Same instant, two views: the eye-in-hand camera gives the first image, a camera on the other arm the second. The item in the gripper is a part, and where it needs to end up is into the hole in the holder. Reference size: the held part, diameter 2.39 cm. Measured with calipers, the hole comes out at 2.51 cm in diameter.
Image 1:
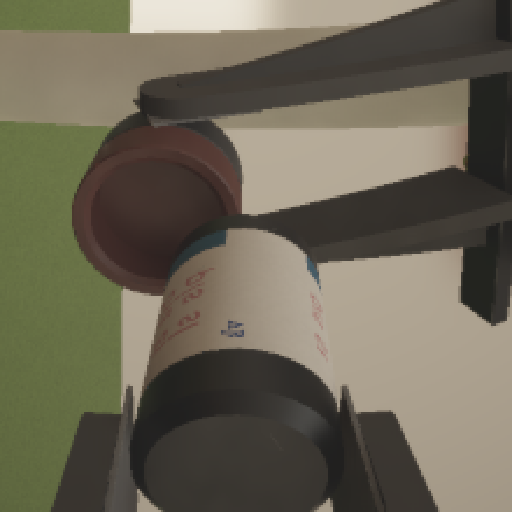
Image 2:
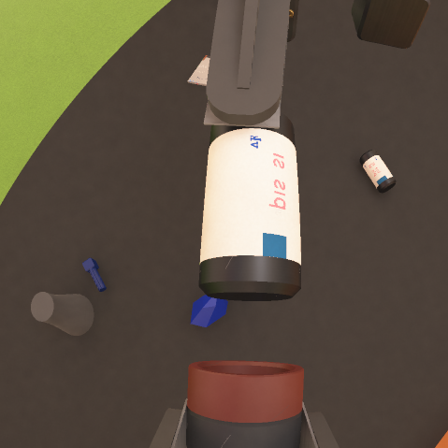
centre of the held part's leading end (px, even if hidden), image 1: [243, 273]
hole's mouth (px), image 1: [155, 224]
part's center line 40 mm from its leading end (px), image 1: [237, 434]
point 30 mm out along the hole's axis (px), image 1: [132, 308]
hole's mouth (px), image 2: [246, 366]
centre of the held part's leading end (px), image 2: [249, 297]
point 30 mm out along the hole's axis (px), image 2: [249, 263]
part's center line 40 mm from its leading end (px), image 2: [252, 149]
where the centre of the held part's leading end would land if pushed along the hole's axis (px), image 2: [246, 375]
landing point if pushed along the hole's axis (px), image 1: [244, 225]
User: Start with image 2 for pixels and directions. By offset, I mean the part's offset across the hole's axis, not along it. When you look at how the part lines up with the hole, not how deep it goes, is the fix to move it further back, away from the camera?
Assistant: Yes
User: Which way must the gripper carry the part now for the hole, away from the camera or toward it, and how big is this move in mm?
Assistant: Away from the camera, 16.5 mm.
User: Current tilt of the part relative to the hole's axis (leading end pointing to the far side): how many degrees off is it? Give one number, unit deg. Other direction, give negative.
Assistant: -1
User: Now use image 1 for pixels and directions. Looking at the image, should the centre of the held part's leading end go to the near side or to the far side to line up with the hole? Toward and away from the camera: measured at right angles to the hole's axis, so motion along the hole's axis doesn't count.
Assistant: far side
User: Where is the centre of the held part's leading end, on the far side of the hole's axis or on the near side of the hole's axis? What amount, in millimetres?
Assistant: near side, 2.5 mm
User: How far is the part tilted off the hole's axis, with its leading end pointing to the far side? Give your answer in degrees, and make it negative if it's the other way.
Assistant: 0
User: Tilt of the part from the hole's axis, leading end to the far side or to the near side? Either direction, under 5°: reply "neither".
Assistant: neither
